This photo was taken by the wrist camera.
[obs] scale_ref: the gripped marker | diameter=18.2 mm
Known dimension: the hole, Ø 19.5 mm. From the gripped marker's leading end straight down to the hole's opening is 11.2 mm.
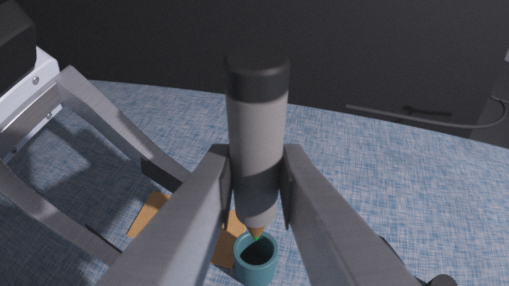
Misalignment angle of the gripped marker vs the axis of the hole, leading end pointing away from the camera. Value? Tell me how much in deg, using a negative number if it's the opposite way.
0
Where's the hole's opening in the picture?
(255, 248)
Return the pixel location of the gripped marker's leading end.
(255, 238)
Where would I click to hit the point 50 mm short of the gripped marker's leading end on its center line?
(256, 176)
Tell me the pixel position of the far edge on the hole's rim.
(255, 233)
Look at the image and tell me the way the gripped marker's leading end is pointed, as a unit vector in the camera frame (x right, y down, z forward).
[0.00, 0.74, 0.67]
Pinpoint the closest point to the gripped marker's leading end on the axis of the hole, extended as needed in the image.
(255, 239)
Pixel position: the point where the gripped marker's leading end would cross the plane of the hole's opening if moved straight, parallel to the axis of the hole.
(255, 248)
